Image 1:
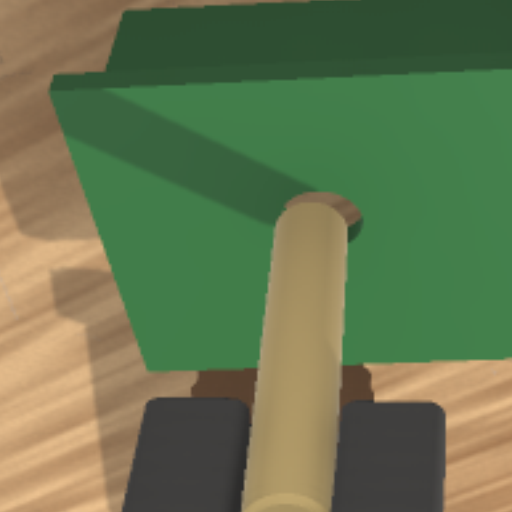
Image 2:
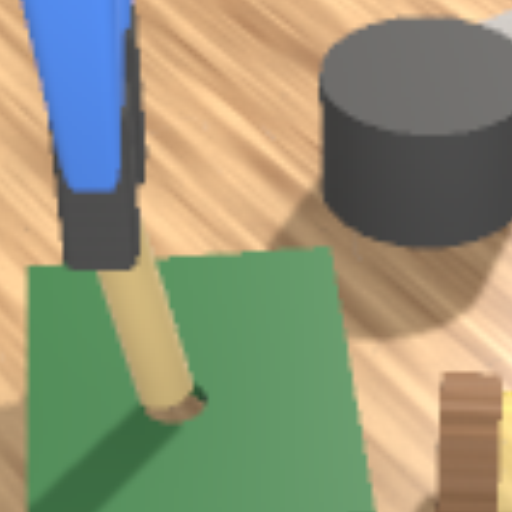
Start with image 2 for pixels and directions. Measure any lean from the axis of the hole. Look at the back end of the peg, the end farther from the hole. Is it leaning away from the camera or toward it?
Away
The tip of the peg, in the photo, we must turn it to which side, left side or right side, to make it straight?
left
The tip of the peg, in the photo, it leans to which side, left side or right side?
right
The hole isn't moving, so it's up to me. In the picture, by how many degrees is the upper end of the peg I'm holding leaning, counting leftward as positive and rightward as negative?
11°
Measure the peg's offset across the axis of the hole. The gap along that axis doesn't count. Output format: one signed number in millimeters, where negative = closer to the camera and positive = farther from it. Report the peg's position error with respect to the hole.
-0.7
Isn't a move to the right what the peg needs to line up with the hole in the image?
Yes
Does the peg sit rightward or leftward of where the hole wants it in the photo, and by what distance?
Leftward, 0.8 mm
